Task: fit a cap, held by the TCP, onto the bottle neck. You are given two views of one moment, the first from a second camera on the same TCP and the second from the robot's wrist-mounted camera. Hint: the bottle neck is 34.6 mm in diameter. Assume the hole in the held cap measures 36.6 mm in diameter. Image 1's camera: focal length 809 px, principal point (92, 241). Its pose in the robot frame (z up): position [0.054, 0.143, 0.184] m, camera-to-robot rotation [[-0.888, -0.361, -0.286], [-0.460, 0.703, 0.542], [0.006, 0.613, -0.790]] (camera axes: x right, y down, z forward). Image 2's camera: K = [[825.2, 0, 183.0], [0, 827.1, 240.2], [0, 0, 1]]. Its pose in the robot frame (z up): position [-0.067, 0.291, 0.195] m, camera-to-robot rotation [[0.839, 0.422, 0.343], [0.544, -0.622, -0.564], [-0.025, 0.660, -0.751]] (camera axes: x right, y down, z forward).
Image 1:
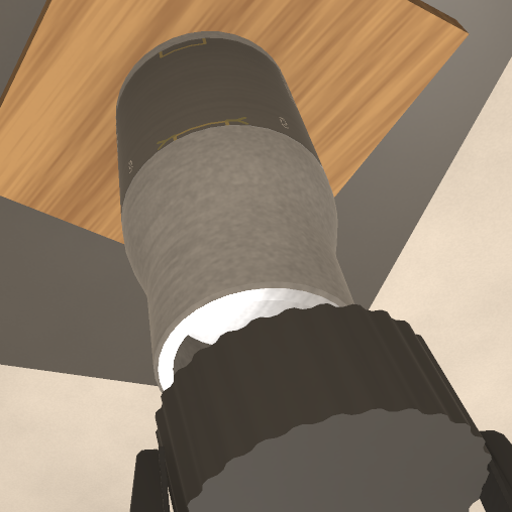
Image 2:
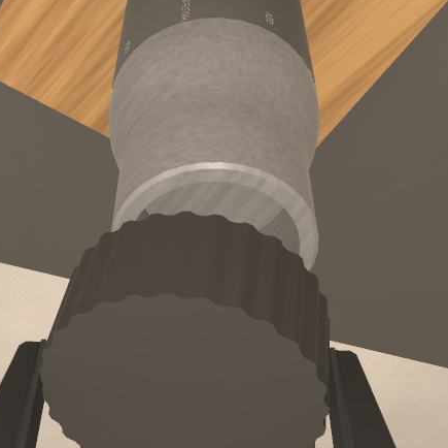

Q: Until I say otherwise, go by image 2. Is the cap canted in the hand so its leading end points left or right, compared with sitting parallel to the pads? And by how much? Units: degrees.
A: 7° right
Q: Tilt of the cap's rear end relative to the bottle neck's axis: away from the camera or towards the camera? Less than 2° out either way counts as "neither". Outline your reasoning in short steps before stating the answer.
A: If it were straight, the cap would be seen about 47° from end-on
It's seen about 44° from end-on
Its rear end leans 47 - 44 = 3° towards the camera, so its leading end points away from the camera
Answer: towards
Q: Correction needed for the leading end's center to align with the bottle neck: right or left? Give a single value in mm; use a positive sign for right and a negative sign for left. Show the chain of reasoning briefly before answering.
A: Leading end at (196, 317), bottle neck at (214, 249)
Gap along the axis ≈ 11.9 mm
Pushed straight on, it lands at (197, 265)
Its miss has a component of 16.5 px left
Scale that way ≈ 5.97 px/mm
Offset = 16.5 / 5.97 = 2.8 mm
Answer: 2.8
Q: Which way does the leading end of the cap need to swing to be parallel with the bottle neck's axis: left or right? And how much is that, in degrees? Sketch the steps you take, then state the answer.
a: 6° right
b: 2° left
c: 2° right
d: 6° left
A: Leading end at (196, 317)
10 mm back along its center line: (188, 363)
If it were straight, that would be at (195, 366)
The difference has a component of 7.7 px left
At about 6.71 px/mm, that's 7.7 / 6.71 = 1.1 mm
Its rear end leans asin(1.1 / 10) = 6° that way, so its leading end points right
Answer: d
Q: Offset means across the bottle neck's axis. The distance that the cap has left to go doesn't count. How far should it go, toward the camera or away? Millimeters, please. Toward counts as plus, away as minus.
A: +3.7 mm
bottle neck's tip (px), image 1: (260, 364)
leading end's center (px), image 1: (292, 404)
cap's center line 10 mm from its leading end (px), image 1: (315, 461)
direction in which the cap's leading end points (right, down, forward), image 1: [-0.13, -0.63, 0.76]
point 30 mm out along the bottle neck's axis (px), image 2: (214, 394)
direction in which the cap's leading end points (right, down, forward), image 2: [0.14, -0.62, 0.77]
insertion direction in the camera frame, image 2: [0.02, -0.66, 0.75]
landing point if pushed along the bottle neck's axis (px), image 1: (277, 347)
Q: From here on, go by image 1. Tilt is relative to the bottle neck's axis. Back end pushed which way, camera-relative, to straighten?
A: Toward the camera.
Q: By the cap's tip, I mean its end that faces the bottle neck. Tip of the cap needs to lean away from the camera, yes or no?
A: Yes
